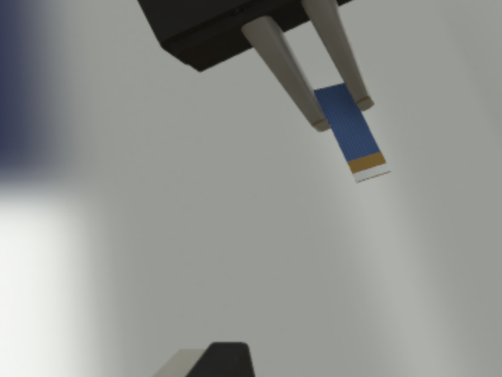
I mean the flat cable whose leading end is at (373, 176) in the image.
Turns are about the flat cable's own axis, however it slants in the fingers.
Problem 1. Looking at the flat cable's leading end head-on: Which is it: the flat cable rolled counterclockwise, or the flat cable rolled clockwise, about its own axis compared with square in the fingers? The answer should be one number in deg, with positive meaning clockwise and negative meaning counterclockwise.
20
